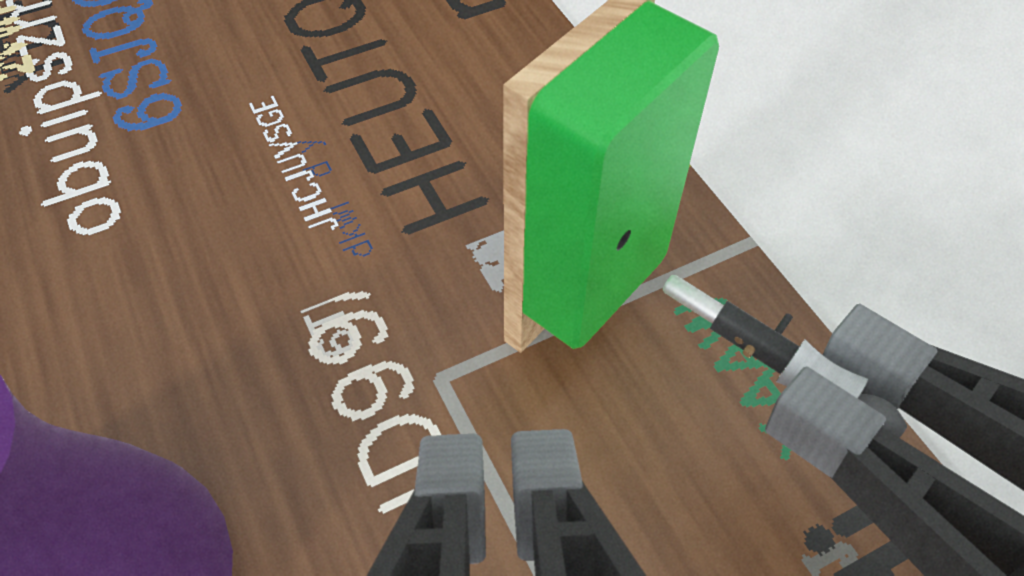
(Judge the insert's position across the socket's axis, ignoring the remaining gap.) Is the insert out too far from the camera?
Yes
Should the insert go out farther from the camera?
No
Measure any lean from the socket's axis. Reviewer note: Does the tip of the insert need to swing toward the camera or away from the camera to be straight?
The tip needs to swing 5.1° away from the camera.
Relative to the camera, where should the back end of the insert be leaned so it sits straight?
Toward the camera
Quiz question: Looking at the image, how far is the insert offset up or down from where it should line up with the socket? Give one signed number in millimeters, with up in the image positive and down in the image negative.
-2.4 mm
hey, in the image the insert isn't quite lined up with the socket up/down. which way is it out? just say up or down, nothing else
down
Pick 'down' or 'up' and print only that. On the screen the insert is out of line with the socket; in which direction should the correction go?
up
